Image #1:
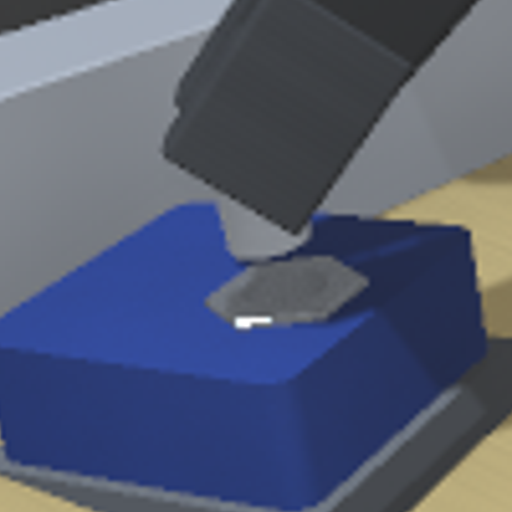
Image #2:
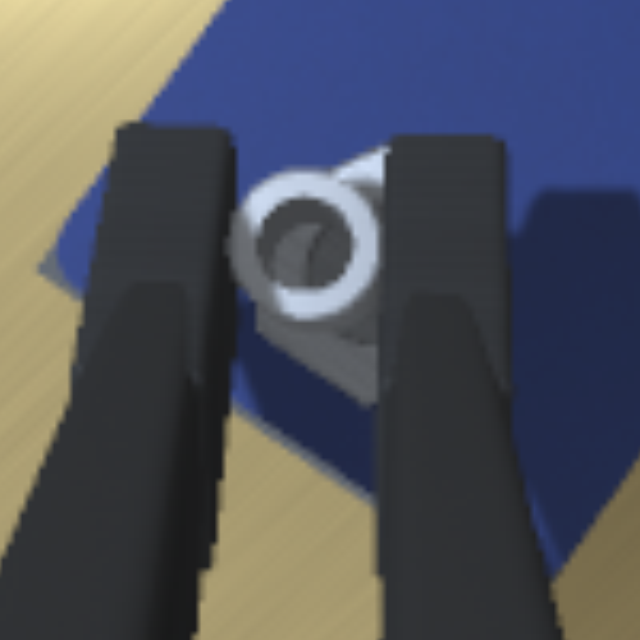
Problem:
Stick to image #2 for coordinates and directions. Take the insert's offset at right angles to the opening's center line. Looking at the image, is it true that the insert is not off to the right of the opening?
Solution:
Yes

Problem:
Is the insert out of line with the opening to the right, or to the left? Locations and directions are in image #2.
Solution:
left

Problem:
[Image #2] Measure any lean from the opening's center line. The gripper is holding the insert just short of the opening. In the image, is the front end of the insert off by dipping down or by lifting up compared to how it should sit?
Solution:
down

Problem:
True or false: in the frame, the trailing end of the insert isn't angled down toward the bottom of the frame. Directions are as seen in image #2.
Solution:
True
